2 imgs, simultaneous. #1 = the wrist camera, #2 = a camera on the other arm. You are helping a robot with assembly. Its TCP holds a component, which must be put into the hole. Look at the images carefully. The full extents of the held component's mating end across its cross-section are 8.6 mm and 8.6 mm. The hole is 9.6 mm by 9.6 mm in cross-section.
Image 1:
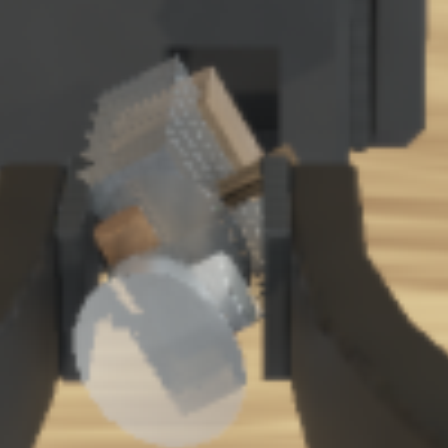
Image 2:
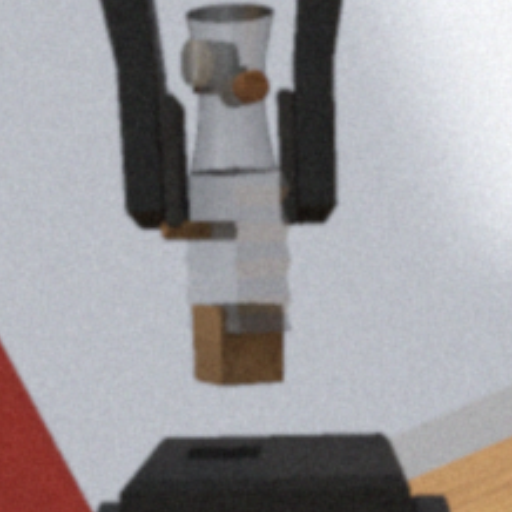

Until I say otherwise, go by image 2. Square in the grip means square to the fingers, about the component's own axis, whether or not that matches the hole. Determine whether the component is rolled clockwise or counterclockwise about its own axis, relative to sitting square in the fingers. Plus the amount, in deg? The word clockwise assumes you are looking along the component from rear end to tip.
28.6 degrees counterclockwise

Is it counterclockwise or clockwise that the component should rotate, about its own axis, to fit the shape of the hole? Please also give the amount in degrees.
28.6 degrees clockwise

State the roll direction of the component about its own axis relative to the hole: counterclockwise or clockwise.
Counterclockwise

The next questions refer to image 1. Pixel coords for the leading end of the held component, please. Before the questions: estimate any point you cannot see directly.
(190, 133)

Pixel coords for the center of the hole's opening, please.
(222, 102)

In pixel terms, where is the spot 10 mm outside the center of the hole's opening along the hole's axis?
(219, 142)

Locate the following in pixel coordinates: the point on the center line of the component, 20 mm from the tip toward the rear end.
(178, 226)

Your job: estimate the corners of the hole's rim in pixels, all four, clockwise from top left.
(163, 47), (280, 46), (280, 156), (166, 156)

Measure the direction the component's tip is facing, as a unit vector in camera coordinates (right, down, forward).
[0.03, -0.38, 0.92]

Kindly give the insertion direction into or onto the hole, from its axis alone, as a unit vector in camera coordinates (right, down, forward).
[0.02, -0.38, 0.92]

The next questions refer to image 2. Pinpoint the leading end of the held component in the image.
(239, 382)

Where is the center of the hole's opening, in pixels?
(223, 452)

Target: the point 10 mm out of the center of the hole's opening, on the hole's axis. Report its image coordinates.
(220, 374)

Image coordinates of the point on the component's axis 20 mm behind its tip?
(234, 217)

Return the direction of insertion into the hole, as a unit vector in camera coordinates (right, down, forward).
[0.02, 0.97, 0.25]

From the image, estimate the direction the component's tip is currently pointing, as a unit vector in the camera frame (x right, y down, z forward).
[0.02, 0.97, 0.25]

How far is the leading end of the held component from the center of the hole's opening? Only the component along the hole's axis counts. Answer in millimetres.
9 mm

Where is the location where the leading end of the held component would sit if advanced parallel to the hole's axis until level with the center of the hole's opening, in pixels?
(241, 452)

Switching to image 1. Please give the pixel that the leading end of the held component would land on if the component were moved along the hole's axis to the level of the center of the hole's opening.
(194, 97)
